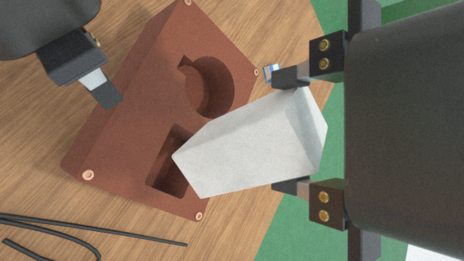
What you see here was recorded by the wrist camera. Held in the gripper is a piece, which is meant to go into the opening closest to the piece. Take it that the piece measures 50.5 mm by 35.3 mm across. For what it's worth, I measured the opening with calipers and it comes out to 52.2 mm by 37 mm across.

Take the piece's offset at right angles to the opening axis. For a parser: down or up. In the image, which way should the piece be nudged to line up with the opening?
down

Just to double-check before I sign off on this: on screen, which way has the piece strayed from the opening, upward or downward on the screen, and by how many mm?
Upward, 6.5 mm

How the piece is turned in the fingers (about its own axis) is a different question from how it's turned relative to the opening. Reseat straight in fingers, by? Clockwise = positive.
+29°

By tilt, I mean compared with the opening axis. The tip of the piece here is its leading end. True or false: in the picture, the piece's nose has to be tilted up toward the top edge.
True

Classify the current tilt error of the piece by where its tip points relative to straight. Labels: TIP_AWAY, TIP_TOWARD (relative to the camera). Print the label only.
TIP_TOWARD

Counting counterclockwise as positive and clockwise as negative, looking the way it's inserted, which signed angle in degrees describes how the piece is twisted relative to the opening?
-31°

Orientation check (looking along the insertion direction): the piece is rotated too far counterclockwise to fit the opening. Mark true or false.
False

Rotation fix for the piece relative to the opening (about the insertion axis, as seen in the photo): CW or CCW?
CCW
